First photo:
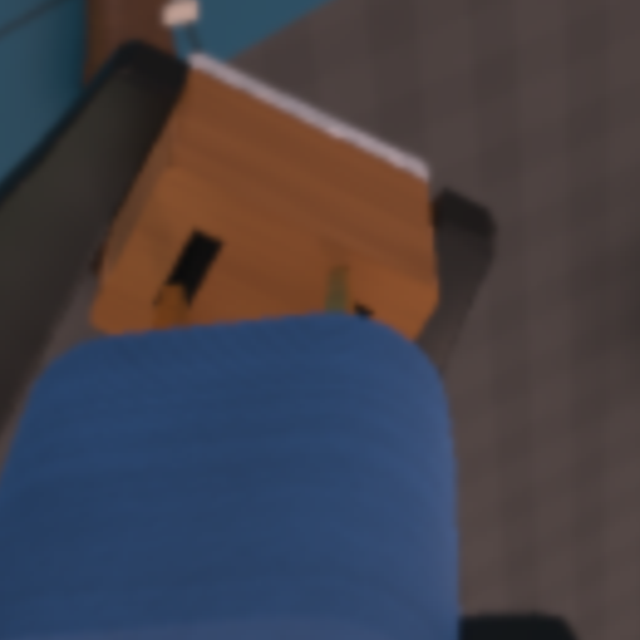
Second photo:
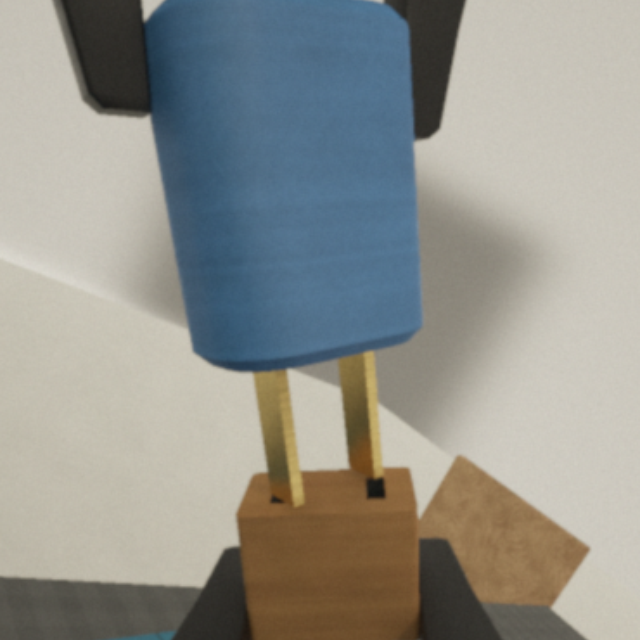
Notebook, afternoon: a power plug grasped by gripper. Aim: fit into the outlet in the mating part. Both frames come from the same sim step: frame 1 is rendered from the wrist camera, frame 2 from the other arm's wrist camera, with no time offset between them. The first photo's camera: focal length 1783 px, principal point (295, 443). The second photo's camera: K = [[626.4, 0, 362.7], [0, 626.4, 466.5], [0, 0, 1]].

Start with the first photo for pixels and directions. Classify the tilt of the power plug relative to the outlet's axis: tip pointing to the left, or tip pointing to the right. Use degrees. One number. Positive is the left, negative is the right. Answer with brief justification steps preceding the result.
Tip at (262, 310)
30 mm back along its center line: (226, 534)
If it were straight, that would be at (244, 543)
The difference has a component of 18.6 px to the left
At about 16.13 px/mm, that's 18.6 / 16.13 = 1.2 mm
Its rear end leans asin(1.2 / 30) = 2° that way, so its tip points to the right
Answer: -2
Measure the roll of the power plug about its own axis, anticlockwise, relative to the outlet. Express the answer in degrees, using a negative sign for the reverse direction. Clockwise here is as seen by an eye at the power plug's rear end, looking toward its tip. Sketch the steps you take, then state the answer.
Across its tip, its midline runs from (171, 320) to (354, 300)
Matched to the outlet, that would run from (178, 270) to (344, 350)
So it's rolled about 36° anticlockwise
Answer: 36
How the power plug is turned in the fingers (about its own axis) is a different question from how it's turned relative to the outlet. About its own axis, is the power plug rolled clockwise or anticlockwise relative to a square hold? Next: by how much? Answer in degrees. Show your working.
Across its tip, its midline runs from (171, 320) to (354, 300)
Square in the fingers, that would run from (169, 311) to (355, 310)
So it's rolled about 7° anticlockwise
Answer: 7° anticlockwise
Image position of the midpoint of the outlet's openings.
(263, 308)
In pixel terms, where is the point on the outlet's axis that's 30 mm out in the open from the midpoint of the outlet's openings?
(245, 539)
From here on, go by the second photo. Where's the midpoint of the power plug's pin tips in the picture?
(328, 486)
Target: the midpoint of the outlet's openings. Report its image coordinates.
(329, 489)
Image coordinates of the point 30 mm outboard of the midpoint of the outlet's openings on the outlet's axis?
(313, 257)
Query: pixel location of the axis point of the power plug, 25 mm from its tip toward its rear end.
(306, 297)
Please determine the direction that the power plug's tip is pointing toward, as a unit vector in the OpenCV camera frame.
[0.08, 0.93, 0.36]
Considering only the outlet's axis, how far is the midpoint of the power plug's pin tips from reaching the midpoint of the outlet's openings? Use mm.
0.4 mm
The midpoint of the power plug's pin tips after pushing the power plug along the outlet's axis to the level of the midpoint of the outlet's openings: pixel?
(328, 489)
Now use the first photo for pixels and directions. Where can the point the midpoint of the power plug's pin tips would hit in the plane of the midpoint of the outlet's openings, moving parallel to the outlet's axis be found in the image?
(262, 307)
